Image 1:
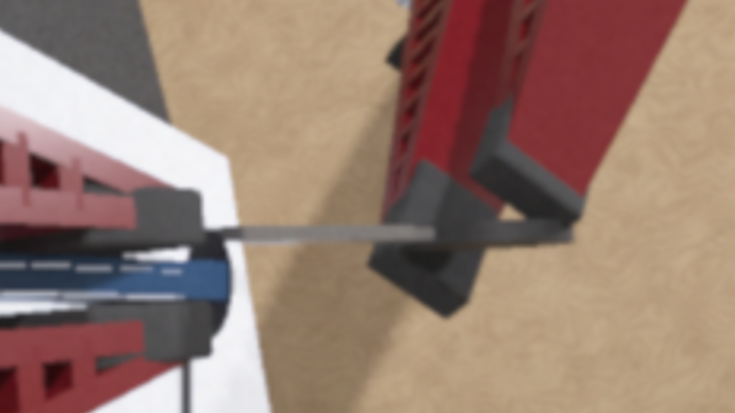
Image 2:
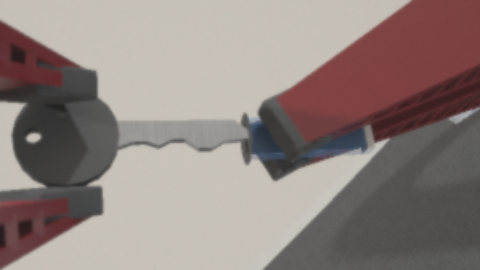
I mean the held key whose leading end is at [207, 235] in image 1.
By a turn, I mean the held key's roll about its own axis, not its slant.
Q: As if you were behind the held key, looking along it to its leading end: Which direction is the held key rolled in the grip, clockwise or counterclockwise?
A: counterclockwise
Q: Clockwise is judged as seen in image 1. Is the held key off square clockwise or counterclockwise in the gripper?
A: clockwise
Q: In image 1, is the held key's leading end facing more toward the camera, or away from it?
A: toward
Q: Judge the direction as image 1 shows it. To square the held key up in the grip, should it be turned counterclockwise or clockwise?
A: counterclockwise
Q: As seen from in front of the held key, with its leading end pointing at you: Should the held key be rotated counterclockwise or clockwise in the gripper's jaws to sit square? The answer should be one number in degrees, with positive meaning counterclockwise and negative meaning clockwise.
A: 24
